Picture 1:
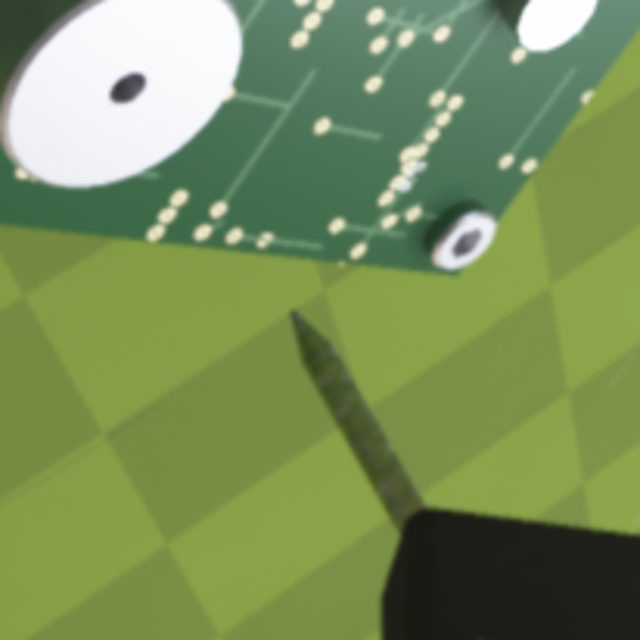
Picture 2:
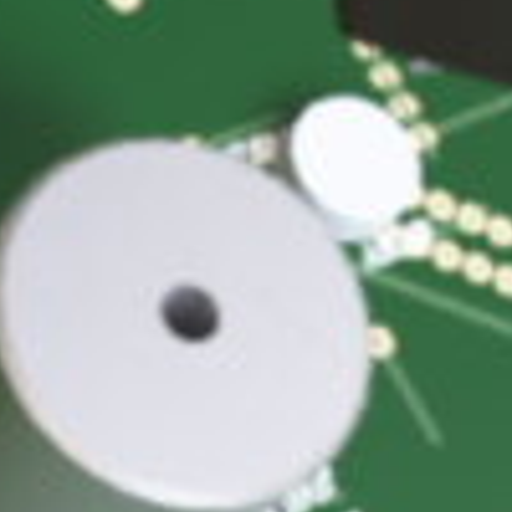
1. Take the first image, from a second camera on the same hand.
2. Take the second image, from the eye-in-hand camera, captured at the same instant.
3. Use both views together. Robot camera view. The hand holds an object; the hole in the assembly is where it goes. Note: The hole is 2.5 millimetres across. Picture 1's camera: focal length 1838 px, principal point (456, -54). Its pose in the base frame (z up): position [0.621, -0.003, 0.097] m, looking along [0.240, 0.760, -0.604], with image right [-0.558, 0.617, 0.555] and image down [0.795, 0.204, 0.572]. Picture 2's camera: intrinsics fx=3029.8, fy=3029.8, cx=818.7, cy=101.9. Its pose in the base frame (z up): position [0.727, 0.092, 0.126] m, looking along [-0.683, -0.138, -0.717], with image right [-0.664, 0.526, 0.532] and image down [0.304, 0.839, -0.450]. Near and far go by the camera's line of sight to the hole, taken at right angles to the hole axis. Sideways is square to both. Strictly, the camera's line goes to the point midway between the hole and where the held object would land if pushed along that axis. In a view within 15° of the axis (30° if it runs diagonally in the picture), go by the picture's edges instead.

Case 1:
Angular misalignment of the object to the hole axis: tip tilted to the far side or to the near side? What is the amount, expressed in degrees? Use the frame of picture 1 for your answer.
near side, 9°
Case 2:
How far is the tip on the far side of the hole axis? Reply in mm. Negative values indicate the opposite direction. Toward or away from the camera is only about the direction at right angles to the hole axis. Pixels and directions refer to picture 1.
-1
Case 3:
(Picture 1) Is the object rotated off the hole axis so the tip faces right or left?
right
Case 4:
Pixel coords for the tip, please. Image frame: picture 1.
(292, 311)
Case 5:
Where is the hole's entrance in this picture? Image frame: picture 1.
(128, 88)
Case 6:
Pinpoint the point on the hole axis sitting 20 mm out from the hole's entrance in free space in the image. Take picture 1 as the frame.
(296, 322)
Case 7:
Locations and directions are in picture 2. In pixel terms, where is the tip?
(412, 69)
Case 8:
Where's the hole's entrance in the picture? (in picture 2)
(190, 313)
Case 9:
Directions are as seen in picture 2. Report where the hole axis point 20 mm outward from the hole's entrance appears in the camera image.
(413, 80)
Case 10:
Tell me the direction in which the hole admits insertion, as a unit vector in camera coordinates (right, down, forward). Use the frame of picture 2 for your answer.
[-0.53, 0.45, 0.72]
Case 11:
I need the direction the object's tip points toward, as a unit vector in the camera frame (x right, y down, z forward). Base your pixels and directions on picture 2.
[-0.46, 0.32, 0.83]
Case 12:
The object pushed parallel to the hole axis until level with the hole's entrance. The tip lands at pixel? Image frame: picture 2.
(194, 299)
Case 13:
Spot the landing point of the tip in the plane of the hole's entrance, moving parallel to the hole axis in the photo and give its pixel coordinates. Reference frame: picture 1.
(126, 81)
